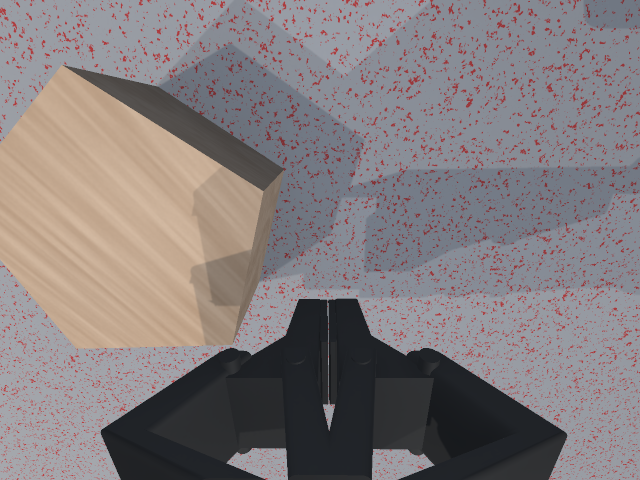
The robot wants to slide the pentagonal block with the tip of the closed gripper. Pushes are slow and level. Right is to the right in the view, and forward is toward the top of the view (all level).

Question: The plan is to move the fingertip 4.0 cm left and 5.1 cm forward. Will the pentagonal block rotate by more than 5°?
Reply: Yes.

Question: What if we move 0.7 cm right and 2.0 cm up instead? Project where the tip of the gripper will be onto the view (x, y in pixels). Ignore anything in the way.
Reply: (356, 377)

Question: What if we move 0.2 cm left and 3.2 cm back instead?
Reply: (321, 398)

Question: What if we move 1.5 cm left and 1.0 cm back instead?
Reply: (283, 351)

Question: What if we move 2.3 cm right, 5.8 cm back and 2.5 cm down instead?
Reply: (373, 394)

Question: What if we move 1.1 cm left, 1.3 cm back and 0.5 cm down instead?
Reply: (296, 348)

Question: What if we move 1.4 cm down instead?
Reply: (327, 303)

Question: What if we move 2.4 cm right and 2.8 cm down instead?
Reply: (385, 285)
